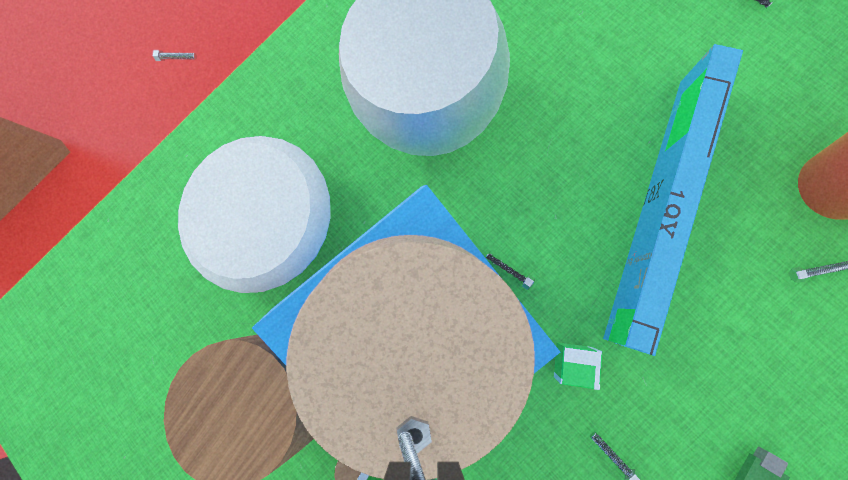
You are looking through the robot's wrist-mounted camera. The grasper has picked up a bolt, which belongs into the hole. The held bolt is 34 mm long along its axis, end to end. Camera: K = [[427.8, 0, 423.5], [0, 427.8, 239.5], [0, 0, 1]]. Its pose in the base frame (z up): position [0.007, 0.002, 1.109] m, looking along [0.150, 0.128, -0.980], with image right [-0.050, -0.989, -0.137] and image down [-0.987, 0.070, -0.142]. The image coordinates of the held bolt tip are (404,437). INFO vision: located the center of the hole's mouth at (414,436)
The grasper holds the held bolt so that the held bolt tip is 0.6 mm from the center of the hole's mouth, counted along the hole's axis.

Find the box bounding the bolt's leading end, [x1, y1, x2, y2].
[397, 431, 411, 443]
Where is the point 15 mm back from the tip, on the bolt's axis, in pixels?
(412,464)
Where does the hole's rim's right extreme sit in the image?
(422,435)
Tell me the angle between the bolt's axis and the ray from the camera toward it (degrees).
34
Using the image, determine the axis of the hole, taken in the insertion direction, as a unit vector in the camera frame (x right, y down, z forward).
[-0.07, -0.11, 0.99]
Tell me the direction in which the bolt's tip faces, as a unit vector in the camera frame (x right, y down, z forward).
[-0.22, -0.13, 0.97]
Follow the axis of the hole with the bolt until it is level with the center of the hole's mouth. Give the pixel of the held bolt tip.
(404,436)
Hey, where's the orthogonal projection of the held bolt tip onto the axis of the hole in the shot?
(414,437)
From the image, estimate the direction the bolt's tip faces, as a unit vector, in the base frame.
[0.28, 0.33, -0.90]
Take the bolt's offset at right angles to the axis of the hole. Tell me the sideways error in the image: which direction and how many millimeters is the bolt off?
Left, 3.5 mm
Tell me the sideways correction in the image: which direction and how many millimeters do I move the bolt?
Right, 3.5 mm
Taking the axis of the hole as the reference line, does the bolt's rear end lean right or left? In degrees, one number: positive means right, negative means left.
9
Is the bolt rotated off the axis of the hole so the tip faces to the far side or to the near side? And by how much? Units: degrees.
2° to the near side
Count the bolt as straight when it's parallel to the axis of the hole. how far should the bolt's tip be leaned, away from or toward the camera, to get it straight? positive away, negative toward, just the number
+2°
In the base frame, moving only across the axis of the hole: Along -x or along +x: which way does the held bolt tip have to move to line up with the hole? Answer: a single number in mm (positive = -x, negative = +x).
0.1
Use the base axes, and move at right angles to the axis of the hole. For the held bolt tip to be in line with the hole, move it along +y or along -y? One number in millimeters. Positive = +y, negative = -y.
-3.5
